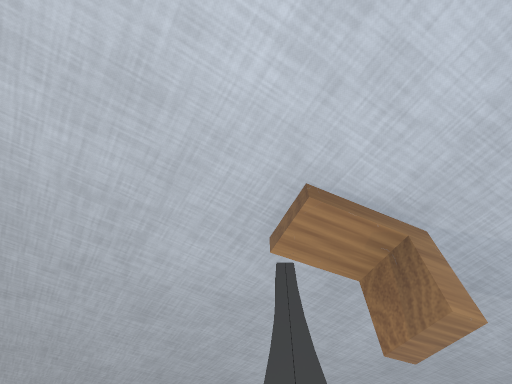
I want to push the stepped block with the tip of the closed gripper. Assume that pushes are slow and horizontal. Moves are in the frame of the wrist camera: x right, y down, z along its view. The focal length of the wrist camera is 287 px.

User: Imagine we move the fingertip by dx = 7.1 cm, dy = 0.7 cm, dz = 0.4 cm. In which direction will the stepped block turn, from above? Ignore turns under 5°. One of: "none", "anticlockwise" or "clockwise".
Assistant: clockwise
